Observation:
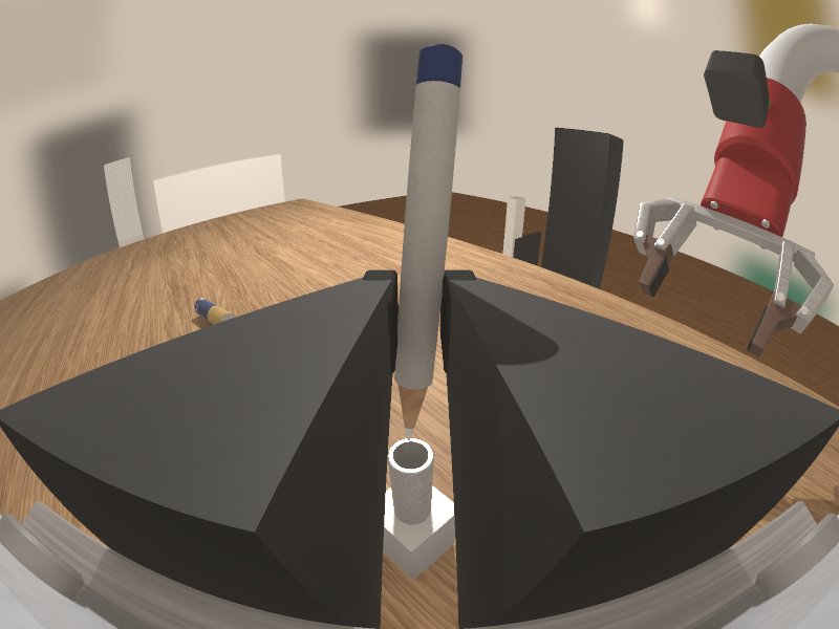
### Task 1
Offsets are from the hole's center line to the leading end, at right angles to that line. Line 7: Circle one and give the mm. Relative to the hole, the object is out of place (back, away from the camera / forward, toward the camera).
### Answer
Forward, toward the camera, 1.3 mm
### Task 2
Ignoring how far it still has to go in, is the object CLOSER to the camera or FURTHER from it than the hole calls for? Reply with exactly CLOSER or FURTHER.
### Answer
CLOSER
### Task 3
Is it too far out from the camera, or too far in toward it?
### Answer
Too far in toward the camera, 1.3 mm.
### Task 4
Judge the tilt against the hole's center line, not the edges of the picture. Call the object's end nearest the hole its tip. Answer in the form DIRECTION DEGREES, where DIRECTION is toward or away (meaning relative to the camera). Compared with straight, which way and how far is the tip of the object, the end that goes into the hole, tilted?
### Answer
toward 10
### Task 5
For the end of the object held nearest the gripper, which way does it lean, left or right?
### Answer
right
